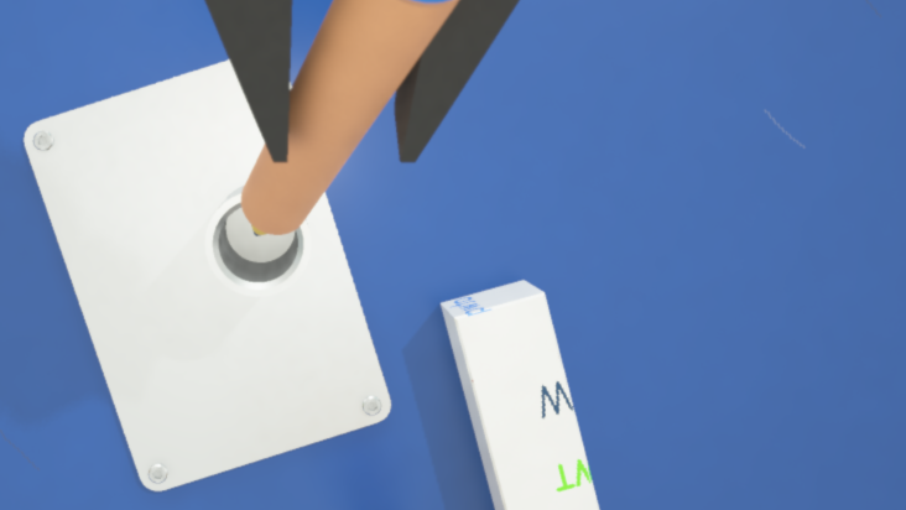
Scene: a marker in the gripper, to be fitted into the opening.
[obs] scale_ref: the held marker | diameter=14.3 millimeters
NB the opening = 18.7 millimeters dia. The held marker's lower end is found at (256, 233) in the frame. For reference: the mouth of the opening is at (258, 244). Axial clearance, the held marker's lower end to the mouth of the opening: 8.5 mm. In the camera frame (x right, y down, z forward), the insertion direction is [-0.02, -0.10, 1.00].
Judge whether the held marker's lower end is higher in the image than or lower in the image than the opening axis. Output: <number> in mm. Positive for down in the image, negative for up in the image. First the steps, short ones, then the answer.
Leading end at (256, 233), opening at (258, 244)
Gap along the axis ≈ 8.5 mm
Pushed straight in, it lands at (257, 229)
Its miss has a component of 15.1 px up in the image
Scale that way ≈ 4.27 px/mm
Offset = 15.1 / 4.27 = 3.5 mm
Answer: -3.5
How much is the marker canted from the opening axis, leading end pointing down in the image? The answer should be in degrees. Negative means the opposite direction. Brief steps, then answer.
Leading end at (256, 233)
50 mm back along its center line: (310, 141)
If it were straight, that would be at (251, 265)
The difference has a component of 121.3 px up in the image
At about 5.75 px/mm, that's 121.3 / 5.75 = 21.1 mm
Its tail end leans asin(21.1 / 50) = 25° that way, so its leading end points down in the image
Answer: 25
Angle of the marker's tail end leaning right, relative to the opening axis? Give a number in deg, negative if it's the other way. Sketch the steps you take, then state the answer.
Leading end at (256, 233)
50 mm back along its center line: (310, 141)
If it were straight, that would be at (251, 265)
The difference has a component of 59.9 px right
At about 5.77 px/mm, that's 59.9 / 5.77 = 10.4 mm
Its tail end leans asin(10.4 / 50) = 12° that way, so its leading end points left
Answer: 12
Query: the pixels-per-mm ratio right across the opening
4.3
